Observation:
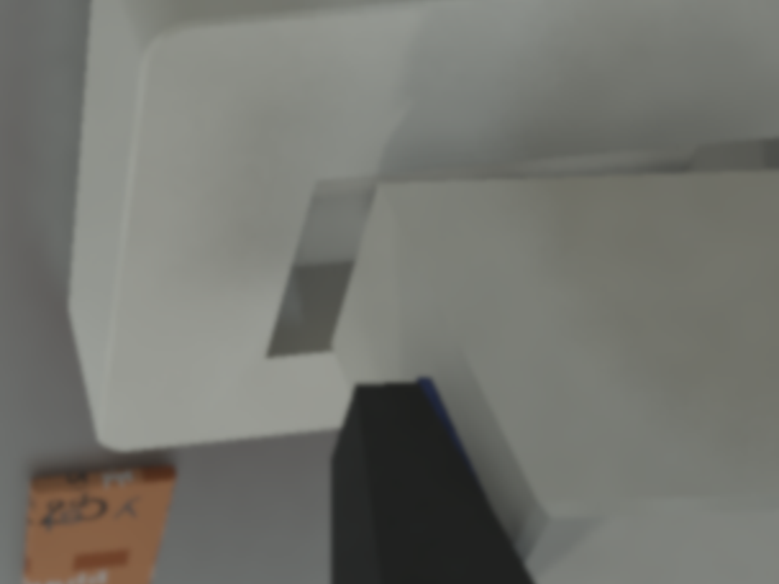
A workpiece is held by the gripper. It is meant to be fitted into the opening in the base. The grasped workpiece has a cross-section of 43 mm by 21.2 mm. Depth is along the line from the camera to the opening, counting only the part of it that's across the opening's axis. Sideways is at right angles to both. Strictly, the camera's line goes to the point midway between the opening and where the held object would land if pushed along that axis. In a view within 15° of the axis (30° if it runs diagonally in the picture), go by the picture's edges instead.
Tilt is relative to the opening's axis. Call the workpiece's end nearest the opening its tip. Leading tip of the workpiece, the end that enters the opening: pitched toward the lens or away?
Away
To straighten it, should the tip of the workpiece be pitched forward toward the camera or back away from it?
The tip should be pitched forward toward the camera.
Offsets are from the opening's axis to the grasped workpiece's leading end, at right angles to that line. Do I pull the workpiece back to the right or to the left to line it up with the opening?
left
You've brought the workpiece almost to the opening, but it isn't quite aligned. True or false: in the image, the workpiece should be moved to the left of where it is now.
True
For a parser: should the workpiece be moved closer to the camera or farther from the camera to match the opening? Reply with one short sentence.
It should be moved farther from the camera.
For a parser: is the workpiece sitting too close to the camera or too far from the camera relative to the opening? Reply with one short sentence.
It is too close to the camera.
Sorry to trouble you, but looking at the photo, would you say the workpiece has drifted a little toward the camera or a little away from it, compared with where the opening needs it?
toward
